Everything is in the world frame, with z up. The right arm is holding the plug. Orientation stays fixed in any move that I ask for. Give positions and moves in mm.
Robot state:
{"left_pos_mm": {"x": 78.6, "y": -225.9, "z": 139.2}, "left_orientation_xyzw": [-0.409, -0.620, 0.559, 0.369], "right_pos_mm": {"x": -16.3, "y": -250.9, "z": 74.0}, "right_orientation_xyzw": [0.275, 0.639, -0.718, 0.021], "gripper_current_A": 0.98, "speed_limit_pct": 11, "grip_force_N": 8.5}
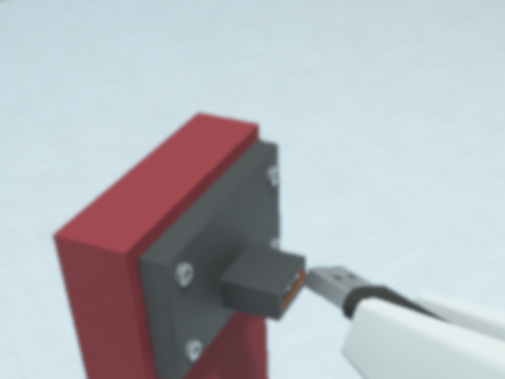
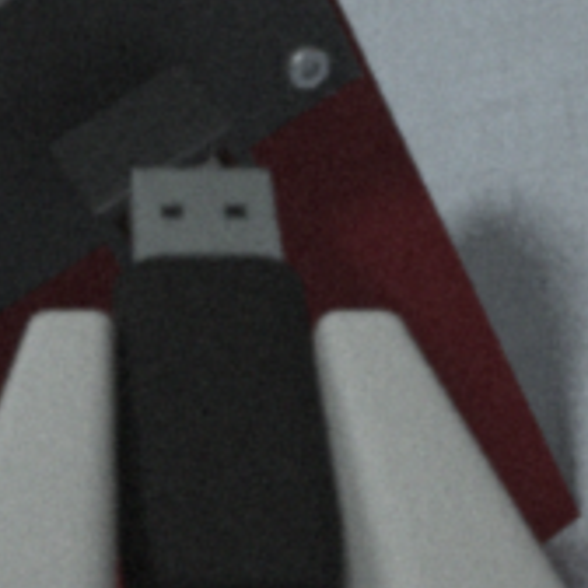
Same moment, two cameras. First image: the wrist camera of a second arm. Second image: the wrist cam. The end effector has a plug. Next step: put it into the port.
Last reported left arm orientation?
[-0.409, -0.620, 0.559, 0.369]

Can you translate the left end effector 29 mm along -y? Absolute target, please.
{"x": 78.6, "y": -254.9, "z": 139.2}
